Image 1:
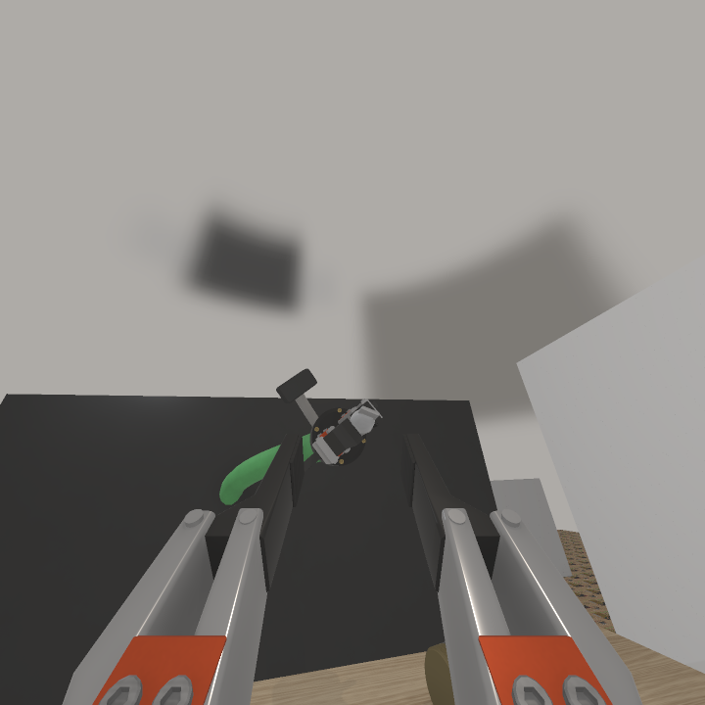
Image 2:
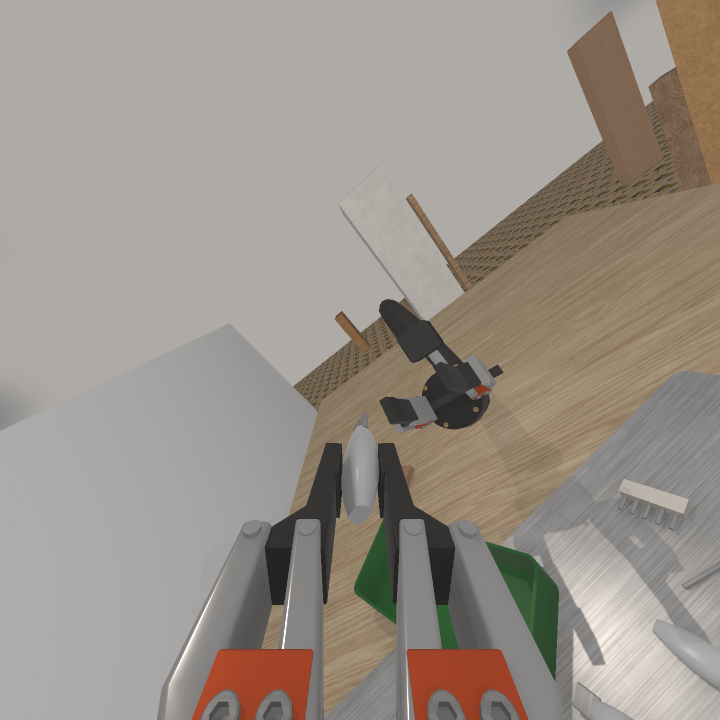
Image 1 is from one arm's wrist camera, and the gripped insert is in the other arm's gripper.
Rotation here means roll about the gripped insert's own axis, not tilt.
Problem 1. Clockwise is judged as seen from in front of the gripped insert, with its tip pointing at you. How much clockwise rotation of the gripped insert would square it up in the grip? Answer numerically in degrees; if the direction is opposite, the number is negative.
28
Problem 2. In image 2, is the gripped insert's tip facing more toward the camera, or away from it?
Away
